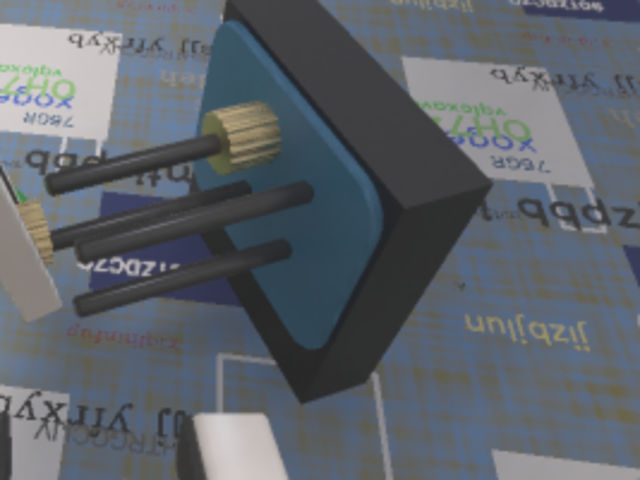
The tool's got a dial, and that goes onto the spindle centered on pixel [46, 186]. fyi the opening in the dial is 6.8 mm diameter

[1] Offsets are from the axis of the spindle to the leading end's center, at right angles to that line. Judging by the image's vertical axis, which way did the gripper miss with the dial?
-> Down

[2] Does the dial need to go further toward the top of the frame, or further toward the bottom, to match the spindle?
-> Further toward the top

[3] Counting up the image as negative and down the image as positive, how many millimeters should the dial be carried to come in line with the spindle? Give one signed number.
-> -11.7 mm
